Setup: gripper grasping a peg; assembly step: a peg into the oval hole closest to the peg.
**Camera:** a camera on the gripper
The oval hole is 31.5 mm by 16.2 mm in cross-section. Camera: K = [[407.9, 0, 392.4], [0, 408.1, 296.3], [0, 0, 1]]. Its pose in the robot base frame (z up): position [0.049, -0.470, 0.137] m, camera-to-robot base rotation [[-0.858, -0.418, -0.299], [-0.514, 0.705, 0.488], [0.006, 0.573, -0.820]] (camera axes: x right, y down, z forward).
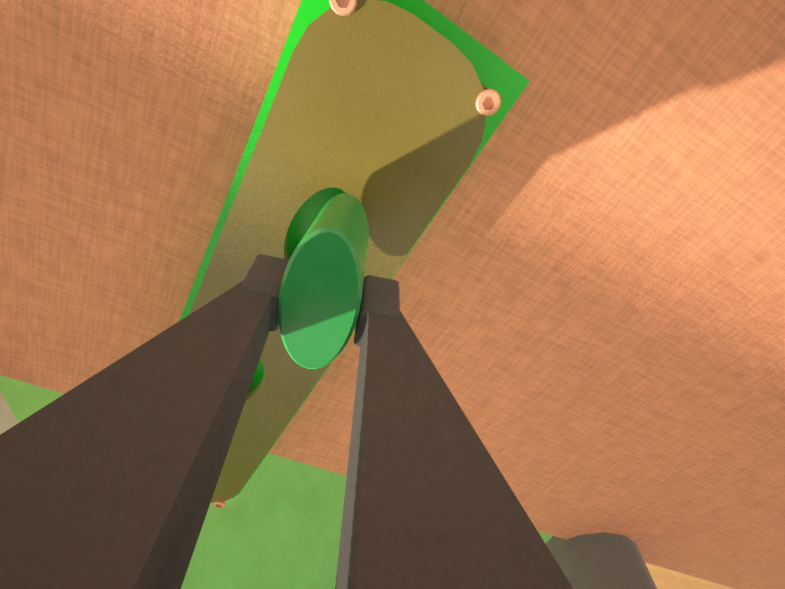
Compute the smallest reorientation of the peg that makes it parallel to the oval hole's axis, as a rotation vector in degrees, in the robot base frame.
[-10, -5, 0]
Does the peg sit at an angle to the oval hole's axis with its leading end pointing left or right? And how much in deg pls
right, 3°
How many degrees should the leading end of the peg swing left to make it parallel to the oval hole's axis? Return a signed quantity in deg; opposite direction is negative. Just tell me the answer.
3
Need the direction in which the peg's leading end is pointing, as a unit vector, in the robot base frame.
[-0.09, 0.16, -0.98]
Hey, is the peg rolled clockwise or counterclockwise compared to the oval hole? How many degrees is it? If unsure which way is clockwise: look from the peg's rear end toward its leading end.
counterclockwise, 18°
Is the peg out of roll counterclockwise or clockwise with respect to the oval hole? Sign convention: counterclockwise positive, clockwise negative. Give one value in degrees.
18
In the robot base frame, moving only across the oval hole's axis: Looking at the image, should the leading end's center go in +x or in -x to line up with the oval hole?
+x
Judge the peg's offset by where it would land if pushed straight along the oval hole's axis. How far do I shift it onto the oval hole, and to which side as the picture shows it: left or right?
7 mm to the left
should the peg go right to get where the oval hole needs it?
no
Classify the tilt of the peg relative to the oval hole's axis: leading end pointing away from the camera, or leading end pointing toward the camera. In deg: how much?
away, 10°
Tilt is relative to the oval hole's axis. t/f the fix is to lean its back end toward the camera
false
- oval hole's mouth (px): (317, 234)
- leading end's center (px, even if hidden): (338, 249)
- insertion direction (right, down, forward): [-0.01, -0.57, 0.82]
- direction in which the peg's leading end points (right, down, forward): [-0.02, -0.41, 0.91]
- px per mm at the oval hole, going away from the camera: 3.1
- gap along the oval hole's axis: 8 mm
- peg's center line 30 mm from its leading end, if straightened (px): (324, 316)
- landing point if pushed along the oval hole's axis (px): (341, 235)
